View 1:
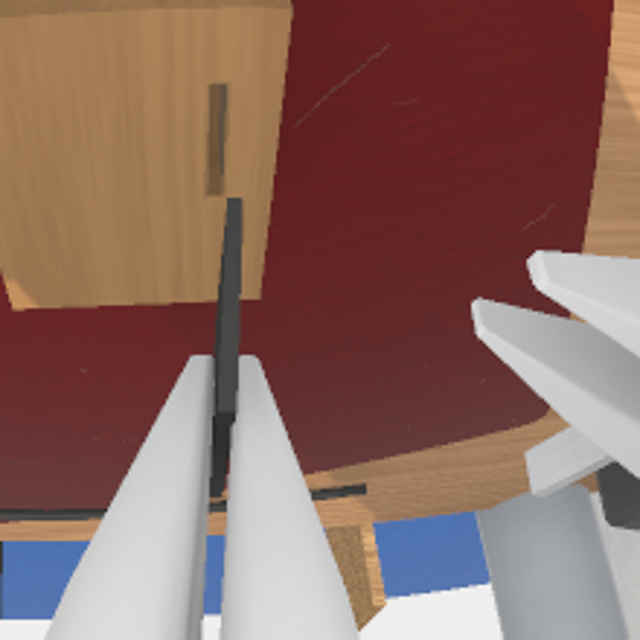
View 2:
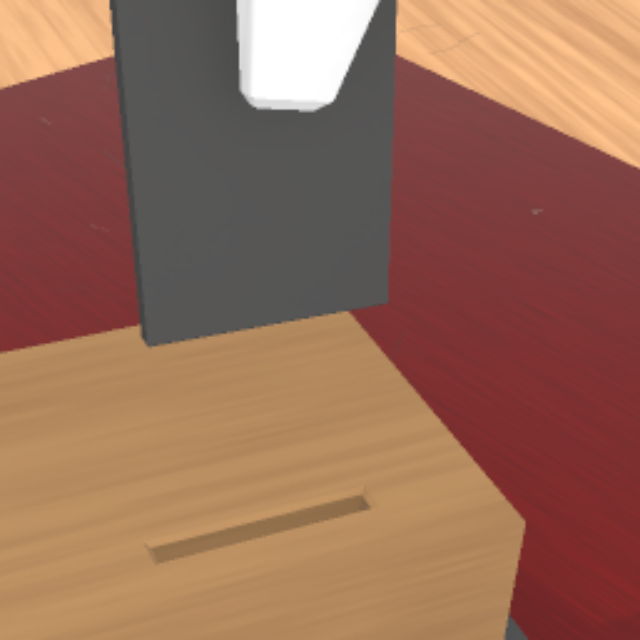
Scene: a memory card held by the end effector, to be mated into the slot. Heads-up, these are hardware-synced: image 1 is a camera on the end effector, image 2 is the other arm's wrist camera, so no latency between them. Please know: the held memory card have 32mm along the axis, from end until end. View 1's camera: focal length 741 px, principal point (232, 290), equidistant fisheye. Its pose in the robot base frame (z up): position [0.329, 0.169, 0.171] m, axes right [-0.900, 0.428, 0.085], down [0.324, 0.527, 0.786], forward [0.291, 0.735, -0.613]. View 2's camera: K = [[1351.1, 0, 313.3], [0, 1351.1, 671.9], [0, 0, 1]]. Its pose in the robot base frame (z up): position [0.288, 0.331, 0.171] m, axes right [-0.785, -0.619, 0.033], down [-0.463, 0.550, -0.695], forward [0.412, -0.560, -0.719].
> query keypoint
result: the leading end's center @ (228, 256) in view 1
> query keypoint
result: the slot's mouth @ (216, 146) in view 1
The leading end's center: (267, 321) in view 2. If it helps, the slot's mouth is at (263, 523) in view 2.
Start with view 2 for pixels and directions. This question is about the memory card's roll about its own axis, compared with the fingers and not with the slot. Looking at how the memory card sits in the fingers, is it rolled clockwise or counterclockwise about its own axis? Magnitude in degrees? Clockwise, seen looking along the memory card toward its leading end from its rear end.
clockwise, 6°

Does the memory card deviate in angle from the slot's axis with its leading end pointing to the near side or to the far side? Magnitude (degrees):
near side, 6°

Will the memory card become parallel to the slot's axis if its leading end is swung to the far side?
yes

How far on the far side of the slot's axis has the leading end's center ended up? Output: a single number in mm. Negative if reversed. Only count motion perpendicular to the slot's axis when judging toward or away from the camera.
0.1

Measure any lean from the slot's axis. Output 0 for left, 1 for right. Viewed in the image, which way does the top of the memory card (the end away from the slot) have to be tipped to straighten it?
1

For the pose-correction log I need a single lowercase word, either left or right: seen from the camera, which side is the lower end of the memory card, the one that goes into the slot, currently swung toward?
right

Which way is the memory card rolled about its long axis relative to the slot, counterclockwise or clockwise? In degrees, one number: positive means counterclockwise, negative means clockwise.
-2
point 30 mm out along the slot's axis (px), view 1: (232, 287)
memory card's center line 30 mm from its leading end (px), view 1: (220, 444)
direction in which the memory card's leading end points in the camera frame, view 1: [0.03, -0.78, 0.62]
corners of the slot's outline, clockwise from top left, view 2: (150, 543), (361, 490), (372, 504), (158, 559)
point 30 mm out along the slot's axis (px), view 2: (265, 269)
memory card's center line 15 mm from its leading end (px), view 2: (262, 160)
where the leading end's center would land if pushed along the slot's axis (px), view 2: (265, 523)
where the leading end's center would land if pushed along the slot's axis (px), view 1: (216, 145)
